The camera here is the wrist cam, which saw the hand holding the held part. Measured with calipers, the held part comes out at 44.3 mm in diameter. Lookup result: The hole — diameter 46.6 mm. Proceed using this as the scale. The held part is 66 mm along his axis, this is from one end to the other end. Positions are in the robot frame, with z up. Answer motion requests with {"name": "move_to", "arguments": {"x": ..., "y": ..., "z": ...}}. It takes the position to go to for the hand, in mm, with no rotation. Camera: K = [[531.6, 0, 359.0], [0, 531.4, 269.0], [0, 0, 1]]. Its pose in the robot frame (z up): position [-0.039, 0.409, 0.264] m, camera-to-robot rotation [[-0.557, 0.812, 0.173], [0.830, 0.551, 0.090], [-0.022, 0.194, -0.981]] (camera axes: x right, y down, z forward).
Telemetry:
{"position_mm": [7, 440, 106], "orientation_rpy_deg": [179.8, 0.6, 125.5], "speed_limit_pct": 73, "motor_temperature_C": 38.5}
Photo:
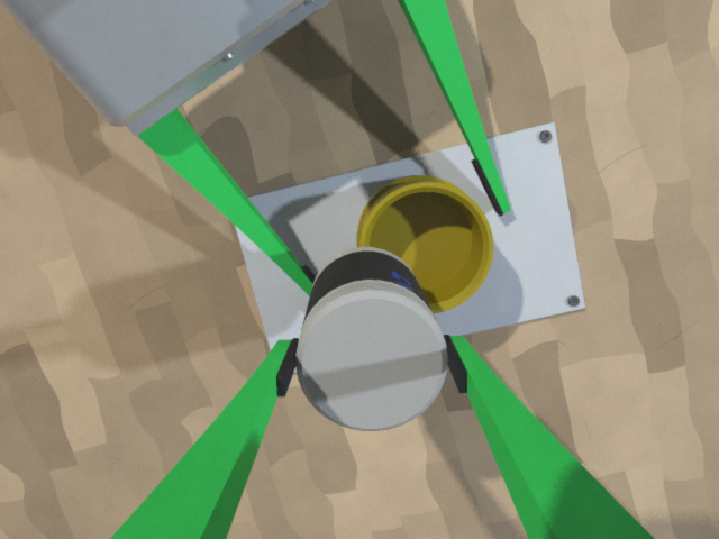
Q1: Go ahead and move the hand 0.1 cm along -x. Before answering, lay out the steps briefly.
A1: Now at [7, 440, 106]
Move by [-1, 0, 0]
x: 7 - 1 = 6
y: 440 + 0 = 440
z: 106 + 0 = 106
Final answer: {"name": "move_to", "arguments": {"x": 6, "y": 440, "z": 106}}

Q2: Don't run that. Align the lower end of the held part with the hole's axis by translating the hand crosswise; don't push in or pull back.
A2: {"name": "move_to", "arguments": {"x": -23, "y": 449, "z": 106}}
